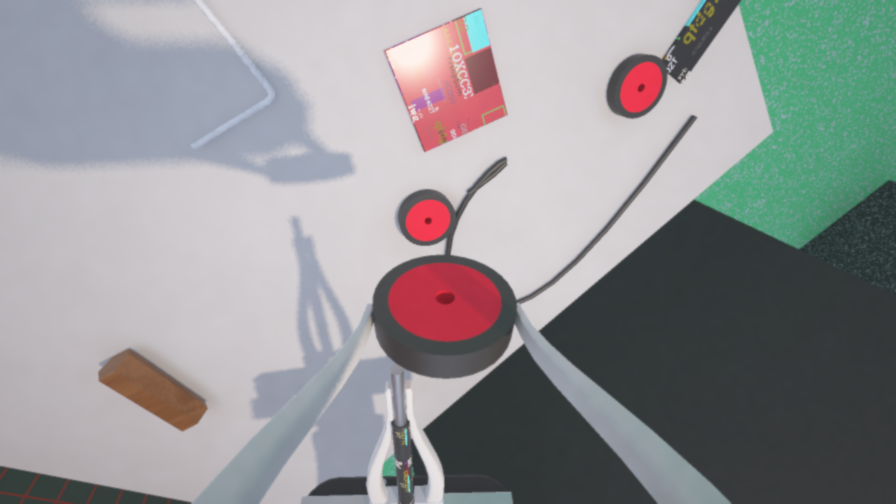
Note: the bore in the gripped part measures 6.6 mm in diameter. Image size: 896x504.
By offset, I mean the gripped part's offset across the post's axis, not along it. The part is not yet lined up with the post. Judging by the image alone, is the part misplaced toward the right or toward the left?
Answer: Toward the right
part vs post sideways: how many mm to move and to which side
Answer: 17.4 mm, left
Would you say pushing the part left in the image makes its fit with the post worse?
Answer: No
